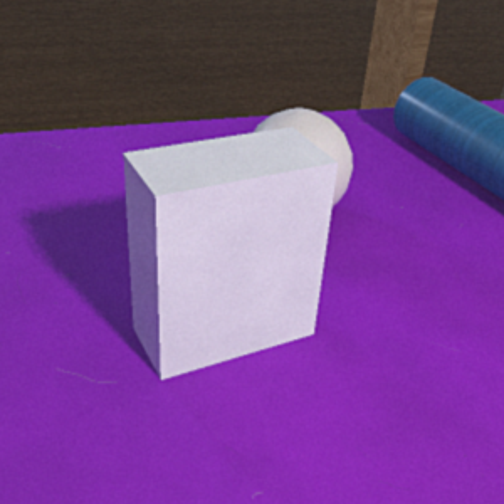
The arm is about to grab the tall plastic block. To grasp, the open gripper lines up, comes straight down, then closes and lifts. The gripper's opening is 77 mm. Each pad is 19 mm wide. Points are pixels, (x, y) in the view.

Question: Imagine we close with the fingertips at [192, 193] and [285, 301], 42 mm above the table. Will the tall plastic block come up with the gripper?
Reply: Yes.
